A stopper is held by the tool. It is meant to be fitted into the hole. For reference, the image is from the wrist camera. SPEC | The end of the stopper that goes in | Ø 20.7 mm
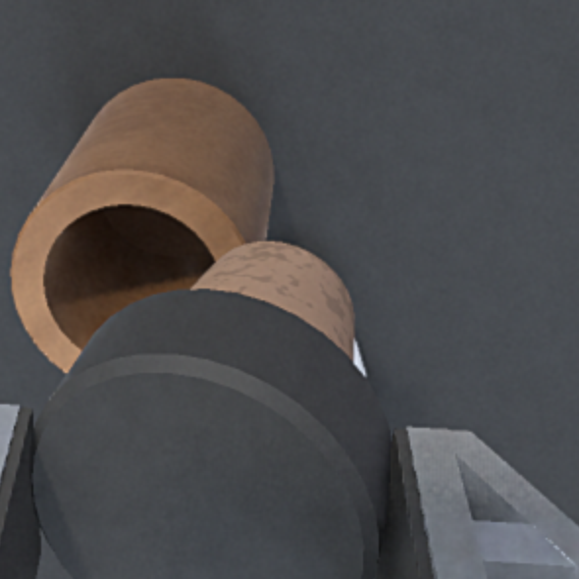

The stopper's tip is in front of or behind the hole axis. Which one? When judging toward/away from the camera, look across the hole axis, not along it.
in front

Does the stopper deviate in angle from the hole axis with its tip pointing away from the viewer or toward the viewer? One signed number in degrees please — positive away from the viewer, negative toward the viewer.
-5

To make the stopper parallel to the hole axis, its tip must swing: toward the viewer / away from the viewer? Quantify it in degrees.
away, 5°

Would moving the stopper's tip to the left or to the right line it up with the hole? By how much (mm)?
left, 16 mm
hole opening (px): x=131, y=288
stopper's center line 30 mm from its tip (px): x=196, y=507
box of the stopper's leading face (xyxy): [202, 241, 354, 378]
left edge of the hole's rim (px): x=44, y=266
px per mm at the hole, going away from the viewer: 7.7
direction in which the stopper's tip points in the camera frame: [0.31, -0.32, 0.90]

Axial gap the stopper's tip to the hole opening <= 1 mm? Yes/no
no
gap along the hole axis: 8 mm
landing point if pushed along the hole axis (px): x=280, y=274
